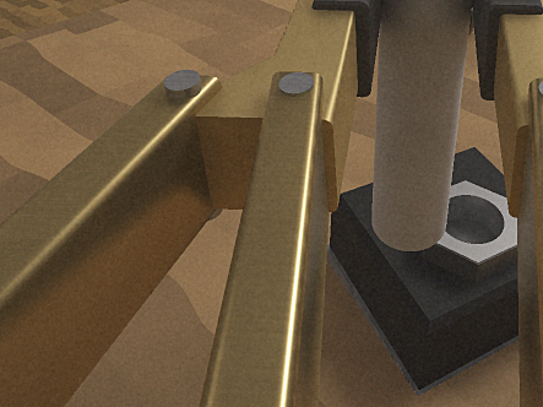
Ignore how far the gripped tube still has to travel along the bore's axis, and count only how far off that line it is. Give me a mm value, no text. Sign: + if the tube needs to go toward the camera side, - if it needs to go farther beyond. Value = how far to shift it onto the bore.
-24.6
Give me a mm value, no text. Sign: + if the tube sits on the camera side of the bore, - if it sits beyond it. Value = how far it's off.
24.6
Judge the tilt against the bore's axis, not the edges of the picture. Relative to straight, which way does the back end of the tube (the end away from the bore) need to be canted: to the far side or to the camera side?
Far side
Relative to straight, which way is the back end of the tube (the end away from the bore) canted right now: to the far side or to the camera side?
Camera side
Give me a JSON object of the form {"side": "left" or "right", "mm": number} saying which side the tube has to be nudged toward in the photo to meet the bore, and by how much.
{"side": "right", "mm": 16.9}
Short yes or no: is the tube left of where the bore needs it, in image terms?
Yes
